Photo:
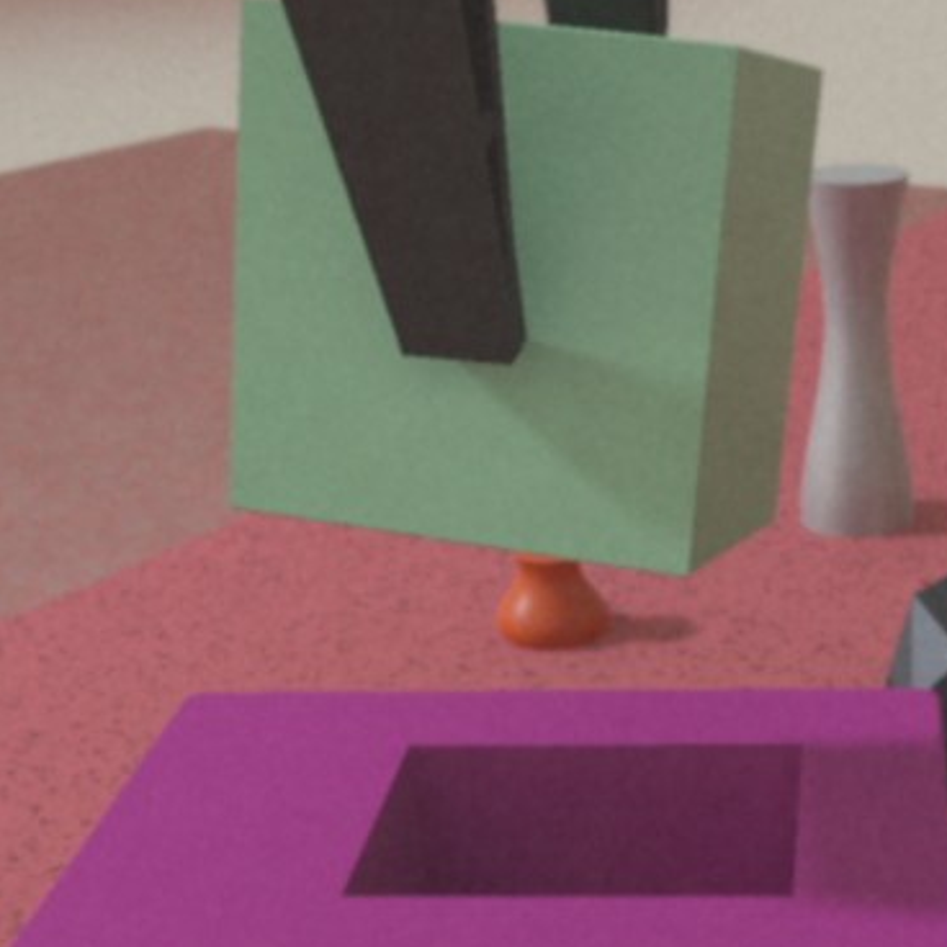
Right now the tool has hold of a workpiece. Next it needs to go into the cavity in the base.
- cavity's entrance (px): [586, 815]
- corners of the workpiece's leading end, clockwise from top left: [229, 508], [378, 464], [774, 522], [687, 578]
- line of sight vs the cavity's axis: 63 degrees
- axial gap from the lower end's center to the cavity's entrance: 42.0 mm
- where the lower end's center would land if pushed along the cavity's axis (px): [542, 816]
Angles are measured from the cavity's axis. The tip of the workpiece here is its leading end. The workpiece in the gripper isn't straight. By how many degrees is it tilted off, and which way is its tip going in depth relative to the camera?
8°, tip toward the camera
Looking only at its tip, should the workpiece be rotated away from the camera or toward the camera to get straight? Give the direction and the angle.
Away from the camera, 8°
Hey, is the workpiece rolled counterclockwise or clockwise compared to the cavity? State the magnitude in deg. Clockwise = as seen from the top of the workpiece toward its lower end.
clockwise, 11 degrees
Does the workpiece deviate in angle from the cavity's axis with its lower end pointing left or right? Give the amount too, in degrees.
left, 8 degrees
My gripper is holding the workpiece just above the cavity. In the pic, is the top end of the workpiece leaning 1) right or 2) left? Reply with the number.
1
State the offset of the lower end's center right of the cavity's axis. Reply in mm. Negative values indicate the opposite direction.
-5.8
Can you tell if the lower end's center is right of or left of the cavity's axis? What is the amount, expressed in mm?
left, 5.8 mm
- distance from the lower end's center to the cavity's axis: 5.9 mm
